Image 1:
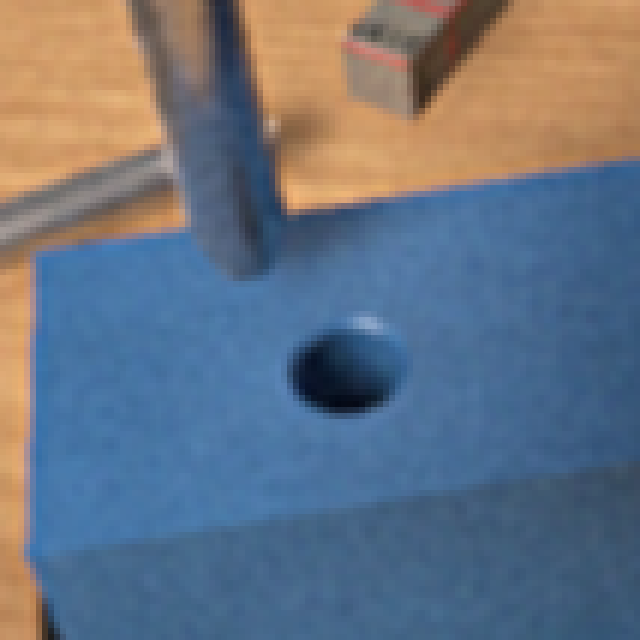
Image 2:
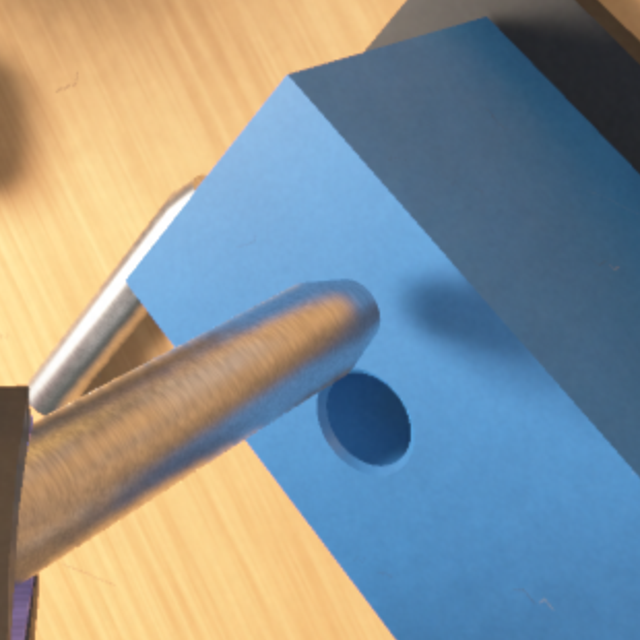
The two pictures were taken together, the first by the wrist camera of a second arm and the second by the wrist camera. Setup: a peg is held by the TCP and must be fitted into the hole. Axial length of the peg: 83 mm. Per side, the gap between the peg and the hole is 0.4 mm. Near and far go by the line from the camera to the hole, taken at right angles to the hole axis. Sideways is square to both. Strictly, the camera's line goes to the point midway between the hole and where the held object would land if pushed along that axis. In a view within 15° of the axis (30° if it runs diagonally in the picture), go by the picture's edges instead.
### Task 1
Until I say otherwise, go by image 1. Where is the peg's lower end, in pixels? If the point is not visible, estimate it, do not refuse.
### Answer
(246, 254)

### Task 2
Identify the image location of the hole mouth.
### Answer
(348, 365)

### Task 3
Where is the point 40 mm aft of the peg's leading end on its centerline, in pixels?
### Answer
(192, 35)

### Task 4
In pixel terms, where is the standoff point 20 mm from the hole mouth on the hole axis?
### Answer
(330, 262)

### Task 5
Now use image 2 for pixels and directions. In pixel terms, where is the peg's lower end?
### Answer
(351, 310)

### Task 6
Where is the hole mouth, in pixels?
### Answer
(363, 422)

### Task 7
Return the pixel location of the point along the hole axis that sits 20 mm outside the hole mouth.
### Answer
(280, 482)

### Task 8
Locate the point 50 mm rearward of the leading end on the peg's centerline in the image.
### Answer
(70, 474)

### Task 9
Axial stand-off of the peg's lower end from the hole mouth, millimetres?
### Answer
6.3 mm

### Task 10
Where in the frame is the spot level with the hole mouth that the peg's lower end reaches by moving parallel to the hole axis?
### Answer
(377, 296)

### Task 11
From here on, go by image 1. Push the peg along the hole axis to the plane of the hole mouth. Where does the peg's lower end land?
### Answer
(254, 285)

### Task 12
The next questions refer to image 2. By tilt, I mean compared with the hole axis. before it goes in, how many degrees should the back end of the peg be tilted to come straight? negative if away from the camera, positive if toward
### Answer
+3°

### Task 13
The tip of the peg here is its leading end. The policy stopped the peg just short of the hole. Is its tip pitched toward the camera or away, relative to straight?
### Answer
Its tip is pitched toward the camera.

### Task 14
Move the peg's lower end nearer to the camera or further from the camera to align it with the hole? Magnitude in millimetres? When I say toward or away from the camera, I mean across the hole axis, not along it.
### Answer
Further, 14.0 mm

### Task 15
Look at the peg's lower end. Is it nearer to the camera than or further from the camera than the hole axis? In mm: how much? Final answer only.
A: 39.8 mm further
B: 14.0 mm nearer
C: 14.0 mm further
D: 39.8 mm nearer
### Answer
B

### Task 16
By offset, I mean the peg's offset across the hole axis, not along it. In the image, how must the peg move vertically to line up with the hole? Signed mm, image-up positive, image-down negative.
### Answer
-12.9 mm
